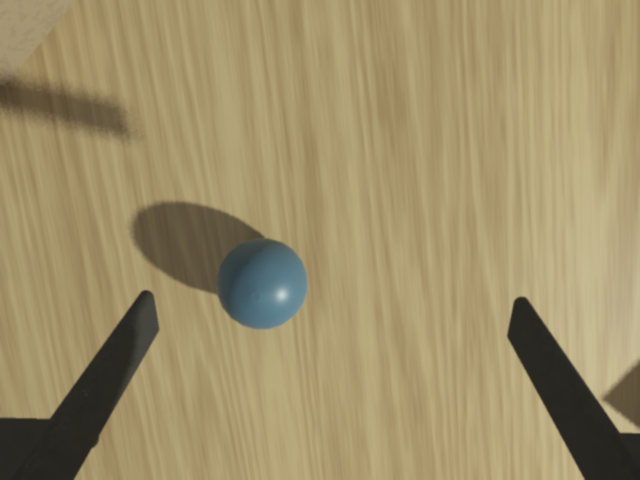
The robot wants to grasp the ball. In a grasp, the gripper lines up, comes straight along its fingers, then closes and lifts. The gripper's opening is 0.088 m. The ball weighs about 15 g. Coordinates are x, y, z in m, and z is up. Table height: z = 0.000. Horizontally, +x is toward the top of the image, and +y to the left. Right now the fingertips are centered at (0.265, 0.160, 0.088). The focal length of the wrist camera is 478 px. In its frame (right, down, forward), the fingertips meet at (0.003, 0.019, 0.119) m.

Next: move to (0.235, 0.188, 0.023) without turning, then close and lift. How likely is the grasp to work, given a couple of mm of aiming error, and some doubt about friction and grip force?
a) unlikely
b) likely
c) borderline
a
